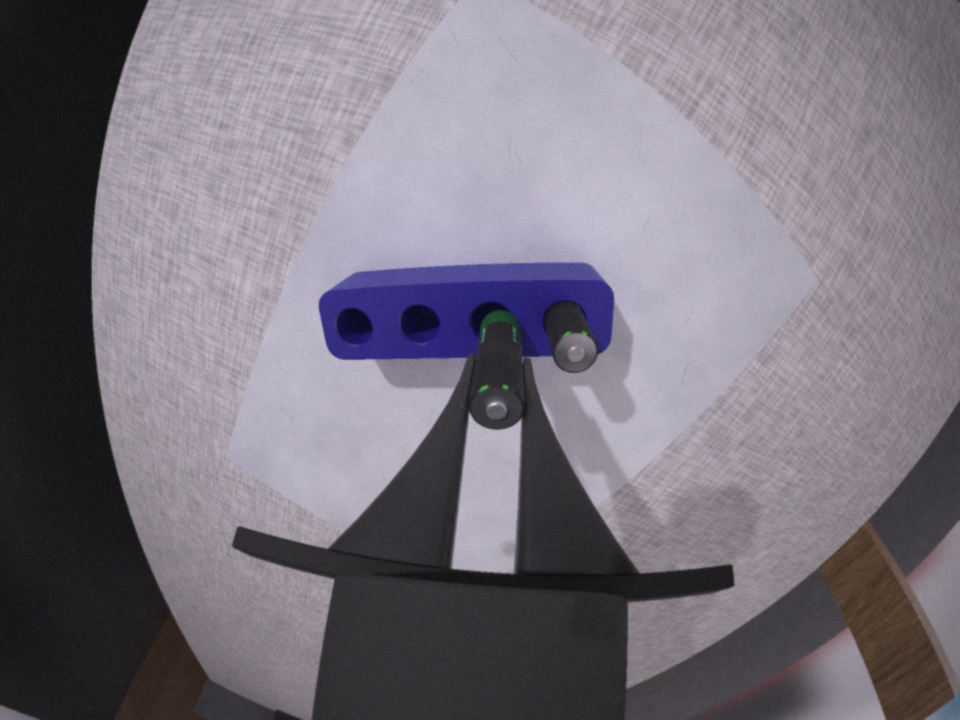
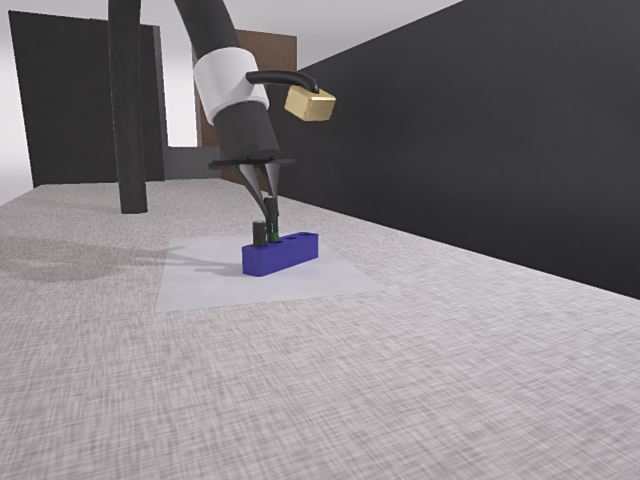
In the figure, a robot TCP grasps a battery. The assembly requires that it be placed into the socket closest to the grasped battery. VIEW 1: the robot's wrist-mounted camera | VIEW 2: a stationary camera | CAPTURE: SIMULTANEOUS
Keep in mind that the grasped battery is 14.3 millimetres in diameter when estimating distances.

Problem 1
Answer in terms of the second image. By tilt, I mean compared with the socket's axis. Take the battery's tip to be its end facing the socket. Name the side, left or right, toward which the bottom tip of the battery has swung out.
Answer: right

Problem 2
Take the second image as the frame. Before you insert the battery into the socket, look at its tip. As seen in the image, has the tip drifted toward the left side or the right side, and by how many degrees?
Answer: The right side, 2 degrees

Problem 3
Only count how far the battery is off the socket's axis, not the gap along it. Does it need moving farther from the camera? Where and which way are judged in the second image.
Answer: Yes.

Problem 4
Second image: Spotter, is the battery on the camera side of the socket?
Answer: Yes

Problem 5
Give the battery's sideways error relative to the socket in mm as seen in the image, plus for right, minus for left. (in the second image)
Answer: -3.4 mm

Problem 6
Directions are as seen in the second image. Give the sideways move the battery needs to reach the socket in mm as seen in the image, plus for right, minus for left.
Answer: +3.4 mm

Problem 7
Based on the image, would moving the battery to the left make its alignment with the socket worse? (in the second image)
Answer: Yes
